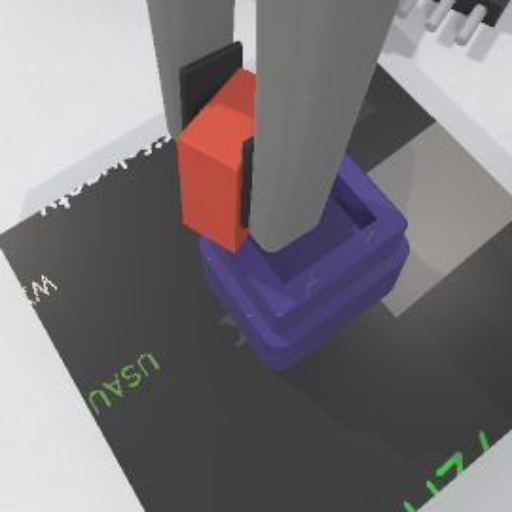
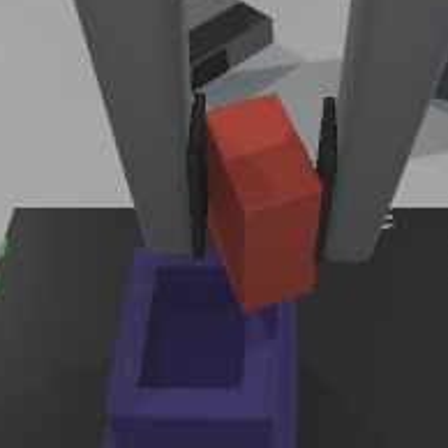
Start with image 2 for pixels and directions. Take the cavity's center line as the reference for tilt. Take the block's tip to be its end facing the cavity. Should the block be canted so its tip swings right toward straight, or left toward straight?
Right
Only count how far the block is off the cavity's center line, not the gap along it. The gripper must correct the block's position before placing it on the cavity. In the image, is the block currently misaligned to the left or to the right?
To the right
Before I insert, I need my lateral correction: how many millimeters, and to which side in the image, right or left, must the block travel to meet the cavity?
9 mm, left
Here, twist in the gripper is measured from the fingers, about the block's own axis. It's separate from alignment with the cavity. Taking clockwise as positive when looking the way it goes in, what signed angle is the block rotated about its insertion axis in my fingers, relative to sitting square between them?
-22°
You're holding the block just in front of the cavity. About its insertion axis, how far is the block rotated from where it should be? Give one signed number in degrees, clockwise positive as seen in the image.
-23°
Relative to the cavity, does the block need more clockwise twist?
Yes.
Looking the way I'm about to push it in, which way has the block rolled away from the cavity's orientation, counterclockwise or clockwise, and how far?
Counterclockwise, 23°.
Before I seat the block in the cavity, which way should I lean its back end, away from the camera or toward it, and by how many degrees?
Away from the camera, by 7 degrees.
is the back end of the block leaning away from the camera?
no
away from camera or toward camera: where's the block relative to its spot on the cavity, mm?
away from camera, 7 mm
